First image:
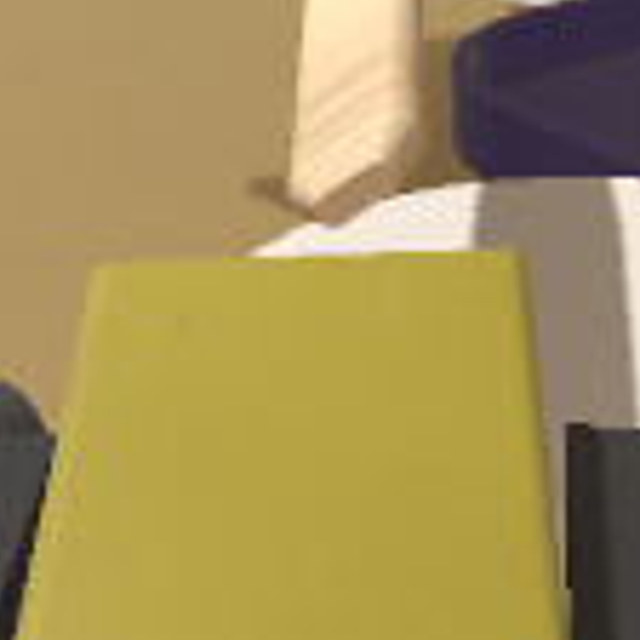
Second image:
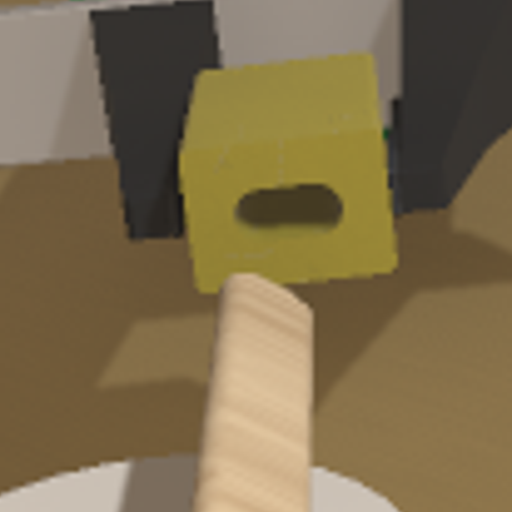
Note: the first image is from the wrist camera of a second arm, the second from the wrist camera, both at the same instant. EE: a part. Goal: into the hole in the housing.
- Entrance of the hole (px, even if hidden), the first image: [315, 393]
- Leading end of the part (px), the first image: [356, 194]
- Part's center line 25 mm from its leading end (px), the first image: [361, 38]
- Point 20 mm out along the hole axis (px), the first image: [323, 217]
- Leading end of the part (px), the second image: [267, 292]
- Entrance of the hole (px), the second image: [288, 212]
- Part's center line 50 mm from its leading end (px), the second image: [252, 502]
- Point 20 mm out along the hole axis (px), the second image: [286, 268]
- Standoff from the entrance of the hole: 24.5 mm
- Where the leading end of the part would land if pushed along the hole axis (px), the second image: [272, 221]
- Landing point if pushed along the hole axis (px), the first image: [353, 405]
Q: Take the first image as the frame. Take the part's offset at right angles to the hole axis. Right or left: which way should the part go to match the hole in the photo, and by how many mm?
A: Left, 2.0 mm
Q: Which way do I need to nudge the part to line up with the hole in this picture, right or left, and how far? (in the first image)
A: Left, 2.0 mm
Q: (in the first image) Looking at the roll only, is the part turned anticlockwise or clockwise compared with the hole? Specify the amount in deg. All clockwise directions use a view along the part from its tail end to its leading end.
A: Clockwise, 35°
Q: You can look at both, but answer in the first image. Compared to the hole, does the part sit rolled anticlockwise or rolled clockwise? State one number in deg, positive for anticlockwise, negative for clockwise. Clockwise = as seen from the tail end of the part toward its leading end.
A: -35
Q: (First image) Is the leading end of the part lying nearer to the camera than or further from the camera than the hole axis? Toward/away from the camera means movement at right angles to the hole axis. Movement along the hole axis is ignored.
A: Further
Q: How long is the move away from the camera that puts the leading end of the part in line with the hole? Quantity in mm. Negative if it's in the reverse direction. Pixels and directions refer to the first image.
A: -0.7
